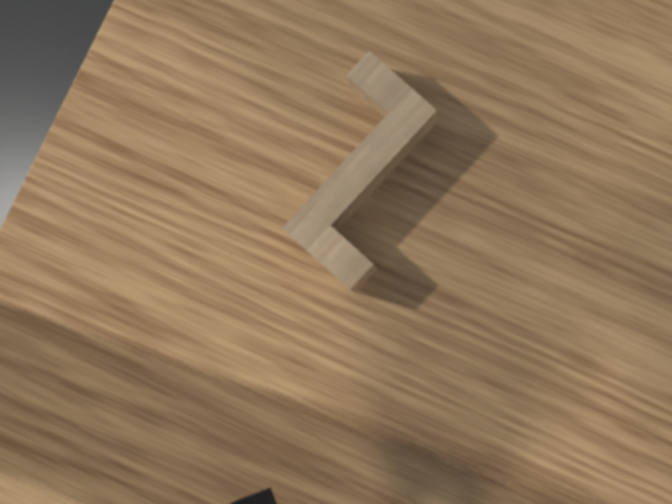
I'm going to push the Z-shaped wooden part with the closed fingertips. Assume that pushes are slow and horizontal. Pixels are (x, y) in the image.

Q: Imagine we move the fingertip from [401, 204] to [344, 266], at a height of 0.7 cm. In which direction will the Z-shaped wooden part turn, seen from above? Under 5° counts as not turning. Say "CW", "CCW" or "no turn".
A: CW
